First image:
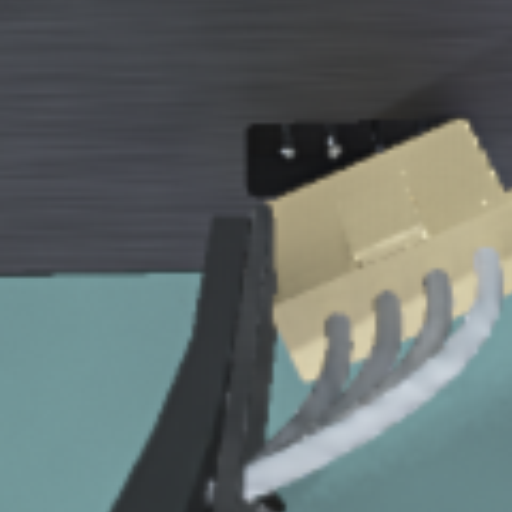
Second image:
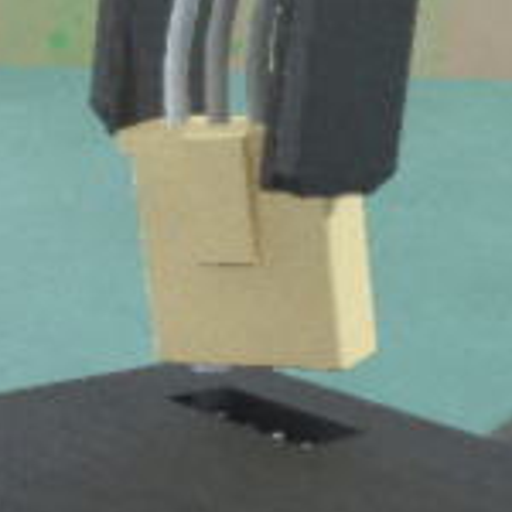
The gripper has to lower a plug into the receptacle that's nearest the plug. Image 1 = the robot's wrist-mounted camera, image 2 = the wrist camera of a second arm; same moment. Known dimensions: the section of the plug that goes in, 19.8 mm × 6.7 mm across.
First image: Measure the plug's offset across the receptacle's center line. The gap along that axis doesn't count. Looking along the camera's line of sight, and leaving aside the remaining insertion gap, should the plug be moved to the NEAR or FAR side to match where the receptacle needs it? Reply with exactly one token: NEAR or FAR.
NEAR

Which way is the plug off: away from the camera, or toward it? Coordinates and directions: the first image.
away

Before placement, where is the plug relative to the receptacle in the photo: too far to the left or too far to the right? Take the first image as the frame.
It's too far to the right.

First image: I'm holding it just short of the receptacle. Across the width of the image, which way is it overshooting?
To the right.

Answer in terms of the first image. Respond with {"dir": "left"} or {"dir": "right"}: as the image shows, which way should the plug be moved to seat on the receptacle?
{"dir": "left"}

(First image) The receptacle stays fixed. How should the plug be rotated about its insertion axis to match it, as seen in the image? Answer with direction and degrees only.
clockwise 22.1 degrees

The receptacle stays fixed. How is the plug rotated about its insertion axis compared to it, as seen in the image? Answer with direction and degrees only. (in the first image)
counterclockwise 22.1 degrees

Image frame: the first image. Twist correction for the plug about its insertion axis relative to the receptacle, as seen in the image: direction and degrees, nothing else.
clockwise 22.1°

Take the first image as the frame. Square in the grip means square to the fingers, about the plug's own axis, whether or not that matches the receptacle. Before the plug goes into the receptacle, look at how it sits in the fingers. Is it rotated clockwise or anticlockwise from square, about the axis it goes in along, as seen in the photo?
It's rotated anticlockwise from square.

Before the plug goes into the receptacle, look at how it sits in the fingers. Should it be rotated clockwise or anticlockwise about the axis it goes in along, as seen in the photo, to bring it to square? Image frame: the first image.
It should be rotated clockwise.

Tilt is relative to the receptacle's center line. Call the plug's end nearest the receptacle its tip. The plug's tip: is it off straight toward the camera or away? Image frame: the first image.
Away, by 5.5°.

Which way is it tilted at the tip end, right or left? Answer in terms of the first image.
left

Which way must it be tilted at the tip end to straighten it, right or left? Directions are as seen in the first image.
right
